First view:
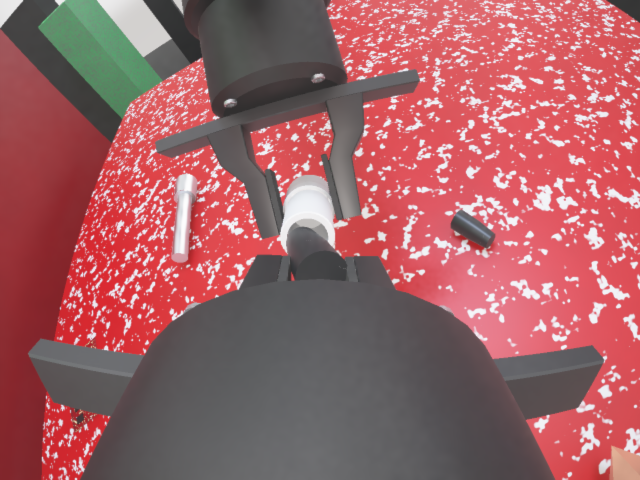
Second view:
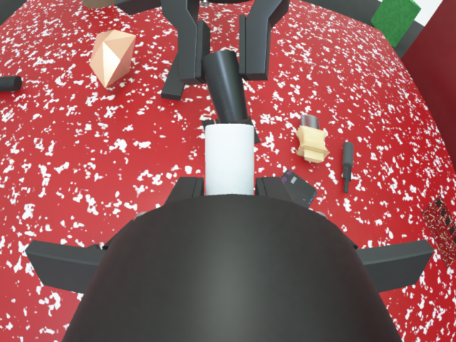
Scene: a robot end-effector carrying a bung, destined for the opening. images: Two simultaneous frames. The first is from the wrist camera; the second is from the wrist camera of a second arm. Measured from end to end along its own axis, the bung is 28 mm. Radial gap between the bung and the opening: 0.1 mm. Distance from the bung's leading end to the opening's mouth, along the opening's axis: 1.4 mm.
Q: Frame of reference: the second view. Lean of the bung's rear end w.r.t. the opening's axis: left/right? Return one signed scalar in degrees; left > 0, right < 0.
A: 13

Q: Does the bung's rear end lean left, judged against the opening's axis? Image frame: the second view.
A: Yes

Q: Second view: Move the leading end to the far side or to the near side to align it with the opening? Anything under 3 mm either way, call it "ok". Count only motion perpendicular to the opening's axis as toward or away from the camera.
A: ok

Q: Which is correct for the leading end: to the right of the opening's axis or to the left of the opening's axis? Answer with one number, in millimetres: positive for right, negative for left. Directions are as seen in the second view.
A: 2

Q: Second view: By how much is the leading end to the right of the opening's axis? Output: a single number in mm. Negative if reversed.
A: 2
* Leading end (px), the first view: (302, 242)
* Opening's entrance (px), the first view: (307, 237)
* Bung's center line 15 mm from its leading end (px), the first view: (311, 258)
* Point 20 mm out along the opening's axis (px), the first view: (306, 264)
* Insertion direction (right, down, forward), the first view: [-0.01, -0.39, 0.92]
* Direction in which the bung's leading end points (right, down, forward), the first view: [-0.24, -0.32, 0.92]
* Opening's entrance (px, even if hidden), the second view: (229, 126)
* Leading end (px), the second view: (234, 122)
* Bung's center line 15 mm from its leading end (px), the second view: (225, 86)
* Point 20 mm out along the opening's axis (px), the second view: (229, 76)
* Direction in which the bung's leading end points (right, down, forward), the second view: [0.23, 0.97, 0.06]
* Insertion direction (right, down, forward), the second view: [0.00, 1.00, 0.07]
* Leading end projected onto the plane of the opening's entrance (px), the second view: (234, 126)
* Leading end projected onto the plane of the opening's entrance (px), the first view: (302, 240)
